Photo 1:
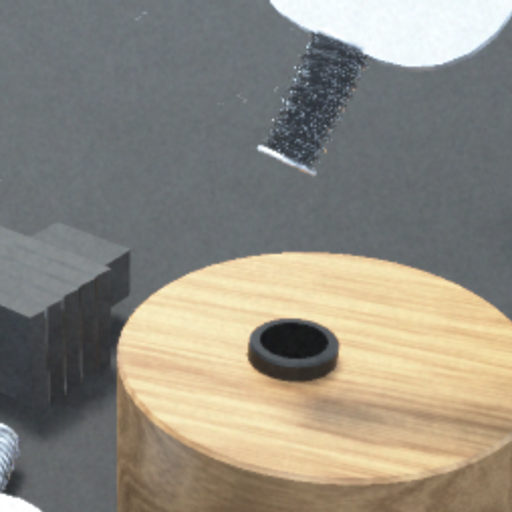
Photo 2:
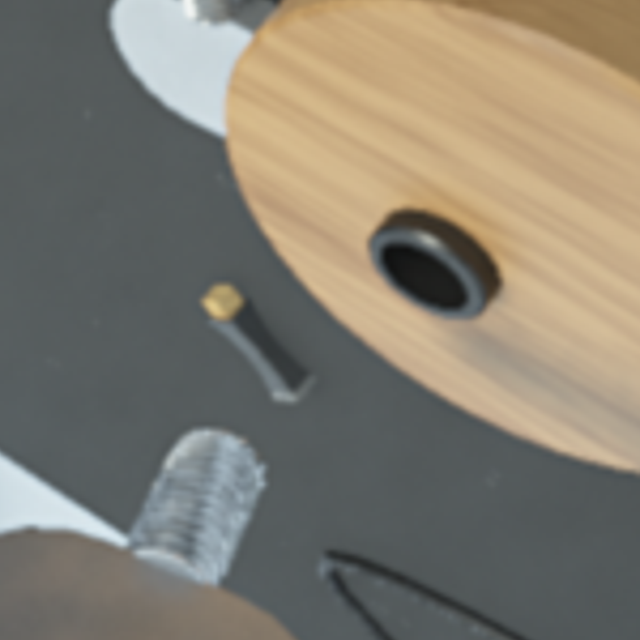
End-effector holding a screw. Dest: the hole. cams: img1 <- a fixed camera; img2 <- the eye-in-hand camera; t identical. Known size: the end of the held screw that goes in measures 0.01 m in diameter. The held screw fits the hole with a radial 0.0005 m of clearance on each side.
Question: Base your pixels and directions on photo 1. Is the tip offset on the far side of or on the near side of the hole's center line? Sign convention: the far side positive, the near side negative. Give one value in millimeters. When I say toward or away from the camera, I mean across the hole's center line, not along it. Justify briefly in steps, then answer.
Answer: Photo 1: tip at [285, 163], hole at [294, 340]
Photo 2: tip at [219, 463], hole at [423, 277]
Let g be the gap along the axis, d the offset away from photo 1's camera, and s the offset to the right in photo 1
s ≈ -3.8 mm
In photo 1 it looks 25.9 mm out along the axis: 0.85 g + 0.53 d + 0.01 s = 25.9
In photo 2 it looks 27.1 mm out along the axis: 0.89 g - 0.43 d - 0.16 s = 27.1
Solving: g = 30.1 mm, d = 0.7 mm
Answer: 0.7
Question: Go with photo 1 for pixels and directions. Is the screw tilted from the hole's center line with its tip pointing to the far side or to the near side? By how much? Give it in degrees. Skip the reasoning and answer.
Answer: near side, 25°
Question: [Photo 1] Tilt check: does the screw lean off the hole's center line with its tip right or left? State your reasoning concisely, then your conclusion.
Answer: Tip at [285, 163]
20 mm back along its center line: [348, 32]
If it were straight, that would be at [297, 28]
The difference has a component of 51.6 px right
At about 7.18 px/mm, that's 51.6 / 7.18 = 7.2 mm
Its tail end leans asin(7.2 / 20) = 21° that way, so its tip points left
Answer: left
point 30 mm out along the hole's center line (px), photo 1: [311, 167]
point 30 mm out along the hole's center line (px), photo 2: [250, 483]
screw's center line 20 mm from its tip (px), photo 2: [157, 596]
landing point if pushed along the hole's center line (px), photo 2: [392, 258]
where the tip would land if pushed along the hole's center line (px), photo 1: [270, 336]
